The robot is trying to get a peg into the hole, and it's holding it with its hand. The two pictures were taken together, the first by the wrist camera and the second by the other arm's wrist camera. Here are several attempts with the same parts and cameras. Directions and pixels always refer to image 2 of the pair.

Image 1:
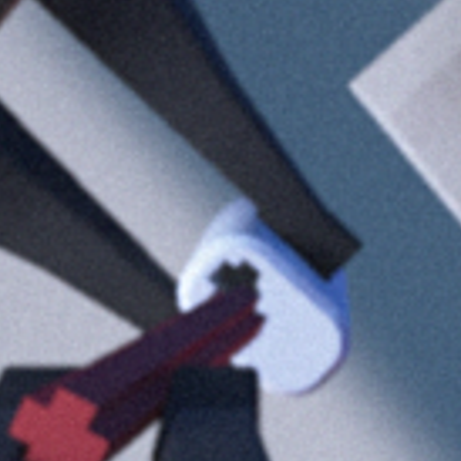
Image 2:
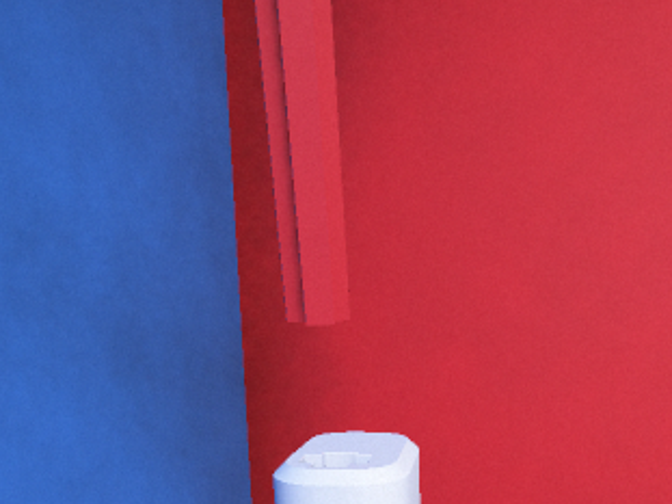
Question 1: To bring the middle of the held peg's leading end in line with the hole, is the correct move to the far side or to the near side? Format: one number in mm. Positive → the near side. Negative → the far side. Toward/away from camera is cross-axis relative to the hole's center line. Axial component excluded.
1.5
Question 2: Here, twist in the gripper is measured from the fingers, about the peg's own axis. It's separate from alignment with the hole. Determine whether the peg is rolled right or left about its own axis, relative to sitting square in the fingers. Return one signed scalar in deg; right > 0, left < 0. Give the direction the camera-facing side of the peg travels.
-27
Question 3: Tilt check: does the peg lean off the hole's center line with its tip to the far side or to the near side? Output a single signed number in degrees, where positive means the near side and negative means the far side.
-10
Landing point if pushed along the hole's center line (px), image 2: x=325, y=457

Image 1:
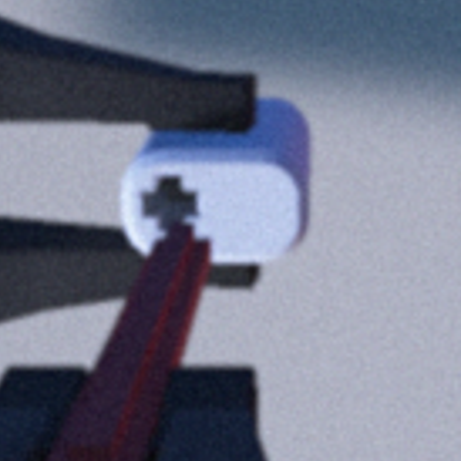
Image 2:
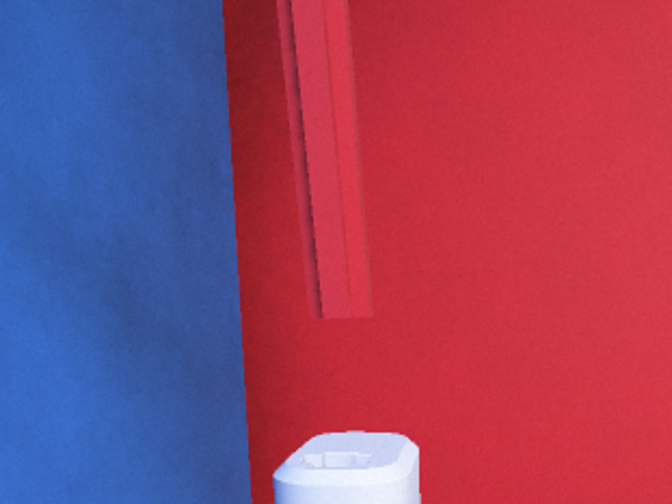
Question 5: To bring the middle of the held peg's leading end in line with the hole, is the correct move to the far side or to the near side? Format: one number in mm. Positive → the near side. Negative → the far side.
4.3
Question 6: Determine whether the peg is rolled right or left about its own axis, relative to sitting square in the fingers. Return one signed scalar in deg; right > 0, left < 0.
0
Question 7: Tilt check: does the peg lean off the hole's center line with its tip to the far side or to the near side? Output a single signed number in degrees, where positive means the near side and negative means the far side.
1
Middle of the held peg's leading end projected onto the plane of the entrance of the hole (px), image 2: x=348, y=452
